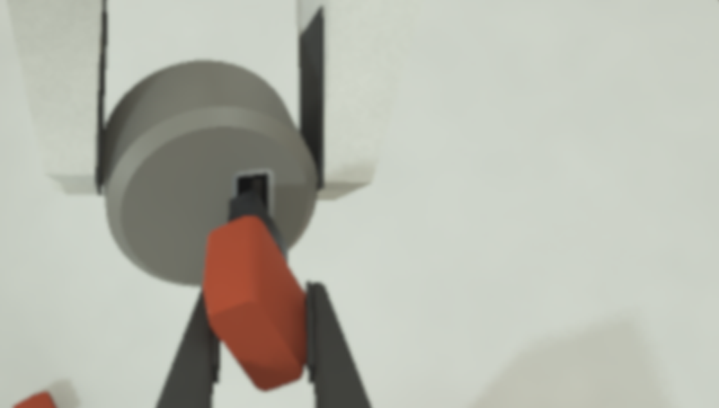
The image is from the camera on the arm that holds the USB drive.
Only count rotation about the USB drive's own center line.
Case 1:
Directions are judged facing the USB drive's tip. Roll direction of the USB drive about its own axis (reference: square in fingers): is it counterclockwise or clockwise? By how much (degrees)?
clockwise, 26.9 deg
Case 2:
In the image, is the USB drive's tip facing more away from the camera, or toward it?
away
